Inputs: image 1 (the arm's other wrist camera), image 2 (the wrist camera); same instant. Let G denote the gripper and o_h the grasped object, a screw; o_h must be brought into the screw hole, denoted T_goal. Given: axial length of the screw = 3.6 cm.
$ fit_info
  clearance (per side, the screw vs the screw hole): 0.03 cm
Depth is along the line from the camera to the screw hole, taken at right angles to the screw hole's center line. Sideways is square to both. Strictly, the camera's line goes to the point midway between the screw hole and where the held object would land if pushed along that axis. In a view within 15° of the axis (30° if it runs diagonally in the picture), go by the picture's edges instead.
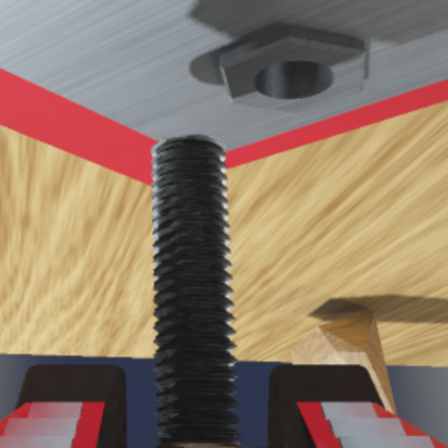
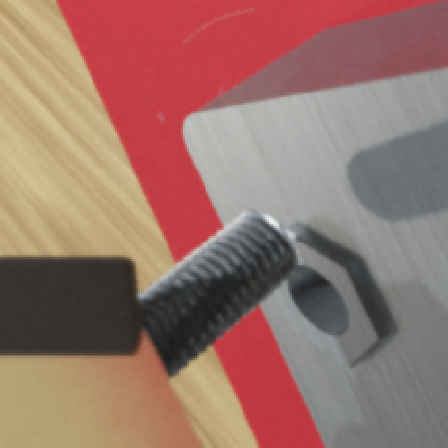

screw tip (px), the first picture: (188, 147)
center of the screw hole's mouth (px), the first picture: (293, 80)
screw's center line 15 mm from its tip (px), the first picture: (193, 290)
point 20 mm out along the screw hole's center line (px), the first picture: (309, 268)
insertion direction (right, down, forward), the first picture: [0.00, -0.89, 0.45]
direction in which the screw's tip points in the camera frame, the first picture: [-0.02, -0.89, 0.45]
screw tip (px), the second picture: (270, 242)
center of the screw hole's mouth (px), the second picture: (317, 300)
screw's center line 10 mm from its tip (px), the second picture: (207, 293)
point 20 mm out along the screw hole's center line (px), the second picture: (197, 406)
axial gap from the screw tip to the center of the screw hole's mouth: 0.0062 m
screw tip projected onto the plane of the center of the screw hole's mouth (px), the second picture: (305, 213)
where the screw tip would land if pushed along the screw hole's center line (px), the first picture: (187, 94)

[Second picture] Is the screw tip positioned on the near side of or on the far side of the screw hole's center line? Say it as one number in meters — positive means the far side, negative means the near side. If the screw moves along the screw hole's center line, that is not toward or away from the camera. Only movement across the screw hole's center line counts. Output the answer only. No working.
-0.0087

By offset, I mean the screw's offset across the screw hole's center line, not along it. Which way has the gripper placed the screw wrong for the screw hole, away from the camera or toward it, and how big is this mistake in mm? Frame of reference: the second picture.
Toward the camera, 8.7 mm.

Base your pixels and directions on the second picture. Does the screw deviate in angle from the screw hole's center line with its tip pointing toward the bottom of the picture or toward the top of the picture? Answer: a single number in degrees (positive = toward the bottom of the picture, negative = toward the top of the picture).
0

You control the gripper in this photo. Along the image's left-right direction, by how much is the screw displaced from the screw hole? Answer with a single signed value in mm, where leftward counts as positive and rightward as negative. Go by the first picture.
+11.3 mm

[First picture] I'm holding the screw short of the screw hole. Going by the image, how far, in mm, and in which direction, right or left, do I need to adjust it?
11.3 mm, right

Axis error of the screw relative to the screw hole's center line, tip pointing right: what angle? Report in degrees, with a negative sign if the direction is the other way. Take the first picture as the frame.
-1

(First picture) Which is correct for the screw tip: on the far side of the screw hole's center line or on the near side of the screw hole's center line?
far side

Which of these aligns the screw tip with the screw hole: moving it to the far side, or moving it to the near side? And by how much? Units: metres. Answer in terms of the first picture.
0.0020 m to the near side
